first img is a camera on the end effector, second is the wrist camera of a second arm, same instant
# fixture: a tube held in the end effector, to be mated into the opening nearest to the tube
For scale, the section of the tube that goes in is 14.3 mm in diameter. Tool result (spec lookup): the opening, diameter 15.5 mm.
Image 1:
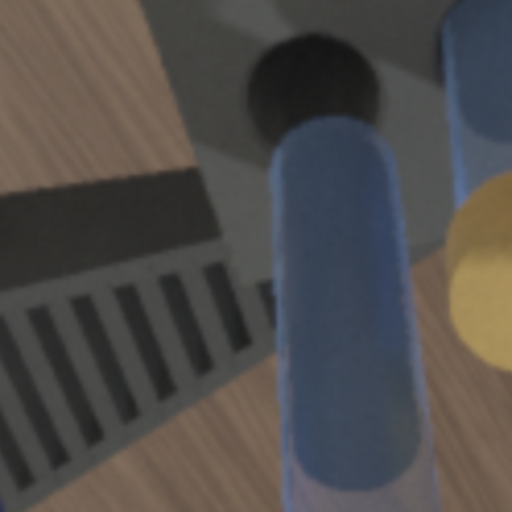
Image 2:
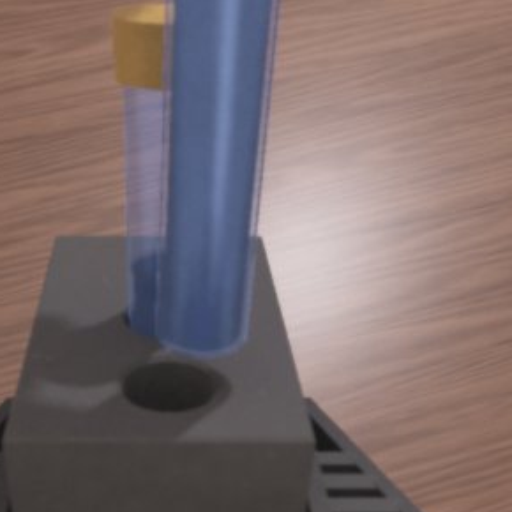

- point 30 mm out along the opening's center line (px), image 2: (170, 201)
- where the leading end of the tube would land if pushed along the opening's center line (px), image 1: (333, 138)
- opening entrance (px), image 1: (313, 101)
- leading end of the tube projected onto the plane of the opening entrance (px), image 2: (199, 379)
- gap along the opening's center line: 7.4 mm
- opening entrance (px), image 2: (169, 382)

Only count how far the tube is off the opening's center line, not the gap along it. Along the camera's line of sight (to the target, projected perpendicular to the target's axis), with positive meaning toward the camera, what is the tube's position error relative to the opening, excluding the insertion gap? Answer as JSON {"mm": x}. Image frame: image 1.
{"mm": -4.5}
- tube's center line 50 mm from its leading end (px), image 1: (356, 442)
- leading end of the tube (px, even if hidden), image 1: (333, 170)
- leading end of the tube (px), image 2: (200, 339)
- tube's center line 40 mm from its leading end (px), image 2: (218, 63)

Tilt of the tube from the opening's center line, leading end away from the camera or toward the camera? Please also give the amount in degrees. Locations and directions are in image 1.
toward, 1°

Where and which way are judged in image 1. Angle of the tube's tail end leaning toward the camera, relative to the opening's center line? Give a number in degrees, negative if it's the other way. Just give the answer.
-1
